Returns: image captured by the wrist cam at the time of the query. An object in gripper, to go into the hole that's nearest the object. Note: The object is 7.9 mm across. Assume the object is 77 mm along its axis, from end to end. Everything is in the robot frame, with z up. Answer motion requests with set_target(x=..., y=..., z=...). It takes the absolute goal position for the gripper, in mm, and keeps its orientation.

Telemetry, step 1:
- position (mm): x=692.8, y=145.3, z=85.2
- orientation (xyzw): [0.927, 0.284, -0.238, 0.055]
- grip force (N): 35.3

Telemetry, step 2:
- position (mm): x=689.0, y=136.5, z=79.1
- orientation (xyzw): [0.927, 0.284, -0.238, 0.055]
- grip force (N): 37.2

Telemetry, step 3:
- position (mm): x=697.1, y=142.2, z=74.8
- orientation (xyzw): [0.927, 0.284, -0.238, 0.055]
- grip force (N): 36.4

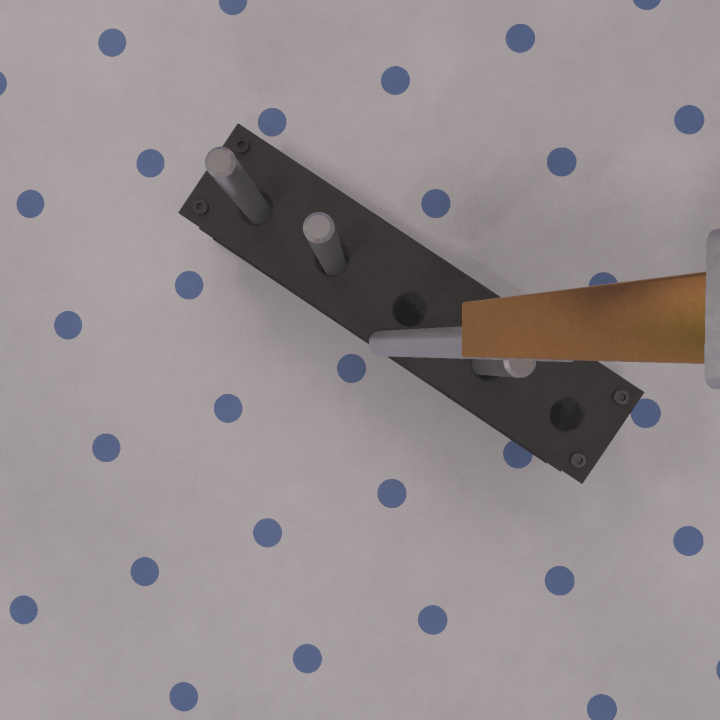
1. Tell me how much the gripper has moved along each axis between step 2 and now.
x=8.1, y=5.7, z=-4.3

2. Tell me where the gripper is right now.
x=697.1, y=142.2, z=74.8
